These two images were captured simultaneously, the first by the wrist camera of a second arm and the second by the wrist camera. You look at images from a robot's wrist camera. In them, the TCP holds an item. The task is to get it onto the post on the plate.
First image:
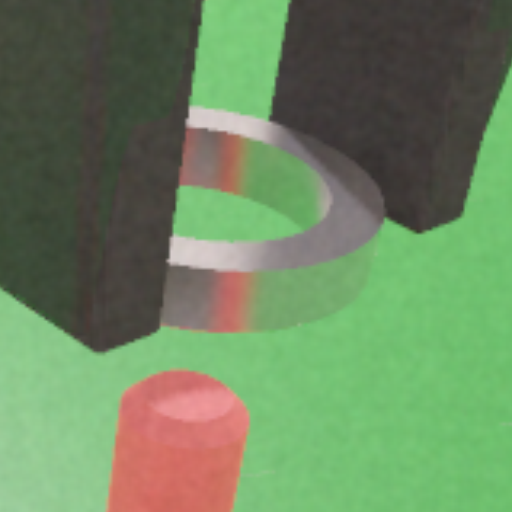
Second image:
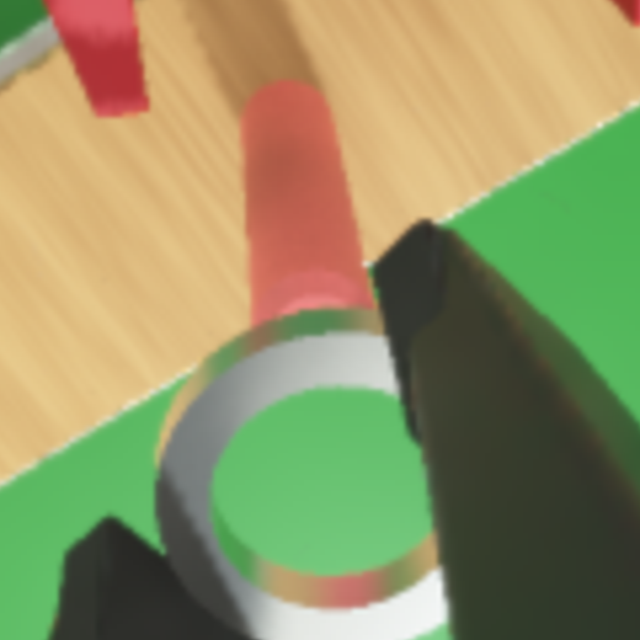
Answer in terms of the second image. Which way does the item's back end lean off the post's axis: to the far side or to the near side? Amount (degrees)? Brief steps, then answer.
Leading end at (335, 469)
10 mm back along its center line: (343, 533)
If it were straight, that would be at (344, 533)
The difference has a component of 0.7 px to the near side
At about 11.28 px/mm, that's 0.7 / 11.28 = 0.1 mm
Its back end leans asin(0.1 / 10) = 1° that way, so its leading end points to the far side
Final answer: 1° to the near side
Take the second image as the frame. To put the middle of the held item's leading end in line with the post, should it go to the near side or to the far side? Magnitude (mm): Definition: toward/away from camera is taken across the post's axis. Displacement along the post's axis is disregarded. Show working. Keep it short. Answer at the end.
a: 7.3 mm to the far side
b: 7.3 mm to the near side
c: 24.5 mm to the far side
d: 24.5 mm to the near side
The second image: leading end at (335, 469), post at (316, 336)
The first image: leading end at (193, 241), post at (187, 394)
Let g be the gap along the axis, d the offset away from the second image's camera, and s the offset to the right in the second image
s ≈ 0.1 mm
In the second image it looks 10.8 mm out along the axis: 0.42 g + 0.91 d = 10.8
In the first image it looks 12.2 mm out along the axis: 0.85 g + 0.52 d - 0.1 s = 12.2
Solving: g = 9.9 mm, d = 7.3 mm
Final answer: b
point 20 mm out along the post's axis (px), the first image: (224, 163)
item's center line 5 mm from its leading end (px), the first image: (202, 183)
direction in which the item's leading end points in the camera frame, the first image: [-0.11, 0.77, 0.63]
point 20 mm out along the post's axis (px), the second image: (331, 450)
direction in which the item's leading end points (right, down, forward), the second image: [0.01, -0.43, 0.90]
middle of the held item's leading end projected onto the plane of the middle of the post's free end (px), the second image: (327, 412)
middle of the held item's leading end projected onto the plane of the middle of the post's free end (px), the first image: (177, 348)
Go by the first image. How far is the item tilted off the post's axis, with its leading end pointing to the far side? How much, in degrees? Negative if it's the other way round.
0
